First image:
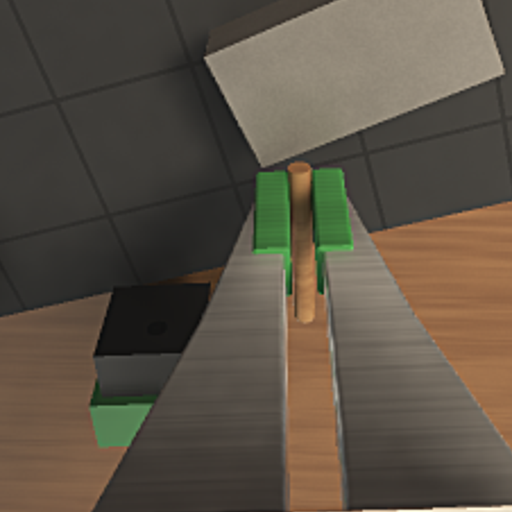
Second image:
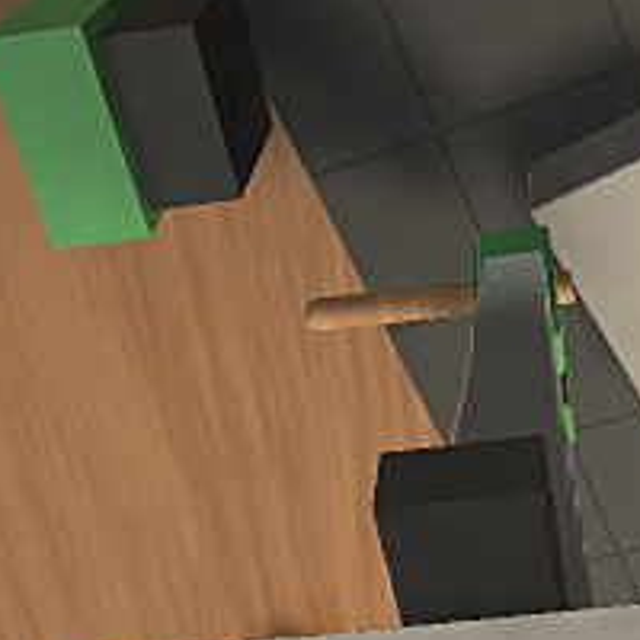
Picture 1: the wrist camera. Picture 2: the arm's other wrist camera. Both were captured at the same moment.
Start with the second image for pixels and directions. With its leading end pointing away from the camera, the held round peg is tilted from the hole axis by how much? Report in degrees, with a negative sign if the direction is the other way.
0.0
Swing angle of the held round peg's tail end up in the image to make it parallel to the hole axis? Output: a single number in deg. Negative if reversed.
0.6
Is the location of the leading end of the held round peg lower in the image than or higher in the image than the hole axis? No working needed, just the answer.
Lower
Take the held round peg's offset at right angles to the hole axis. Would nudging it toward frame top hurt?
No
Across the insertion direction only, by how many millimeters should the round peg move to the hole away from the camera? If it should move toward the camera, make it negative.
-14.4 mm
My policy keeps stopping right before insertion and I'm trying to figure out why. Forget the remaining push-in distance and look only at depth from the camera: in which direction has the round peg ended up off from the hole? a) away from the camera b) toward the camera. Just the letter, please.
a
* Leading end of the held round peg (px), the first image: (305, 320)
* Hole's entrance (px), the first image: (157, 328)
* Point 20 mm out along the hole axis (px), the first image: (146, 264)
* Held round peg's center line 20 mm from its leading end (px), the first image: (302, 255)
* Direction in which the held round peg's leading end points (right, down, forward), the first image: [0.05, 0.88, 0.47]
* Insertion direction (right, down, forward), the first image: [0.06, 0.88, 0.47]
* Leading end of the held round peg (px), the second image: (304, 315)
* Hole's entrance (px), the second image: (233, 98)
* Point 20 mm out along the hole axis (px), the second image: (365, 80)
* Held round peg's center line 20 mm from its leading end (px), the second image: (425, 302)
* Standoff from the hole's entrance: 2.6 mm
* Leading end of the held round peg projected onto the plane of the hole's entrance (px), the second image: (288, 317)
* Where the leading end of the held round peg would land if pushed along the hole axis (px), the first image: (305, 328)
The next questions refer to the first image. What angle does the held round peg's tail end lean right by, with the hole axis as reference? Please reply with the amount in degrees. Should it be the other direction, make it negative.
0.6
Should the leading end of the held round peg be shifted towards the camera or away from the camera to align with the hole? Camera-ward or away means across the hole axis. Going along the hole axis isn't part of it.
Away
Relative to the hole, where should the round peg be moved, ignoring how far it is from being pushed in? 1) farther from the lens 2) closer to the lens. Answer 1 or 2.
1
